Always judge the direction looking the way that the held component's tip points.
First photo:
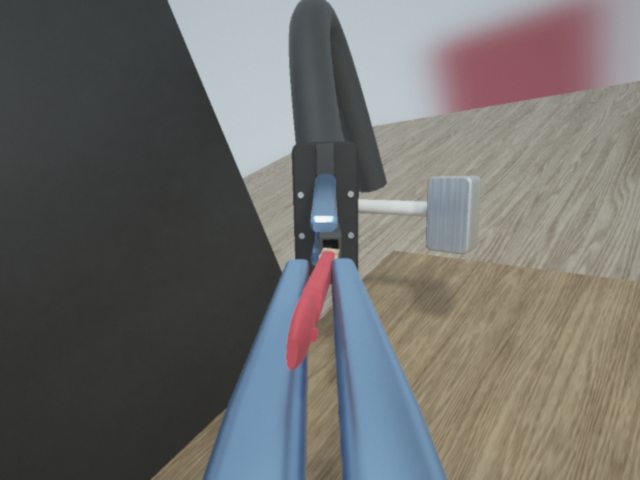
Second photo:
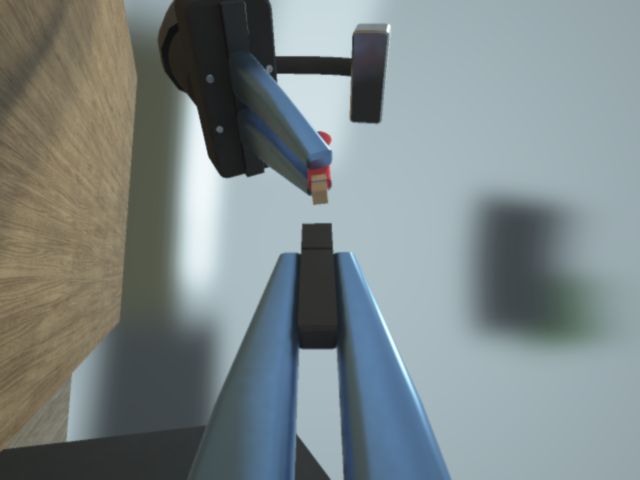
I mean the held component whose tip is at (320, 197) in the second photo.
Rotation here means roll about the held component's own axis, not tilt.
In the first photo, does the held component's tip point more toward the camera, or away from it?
Away
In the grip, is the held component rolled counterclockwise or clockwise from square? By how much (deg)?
Clockwise, 6°
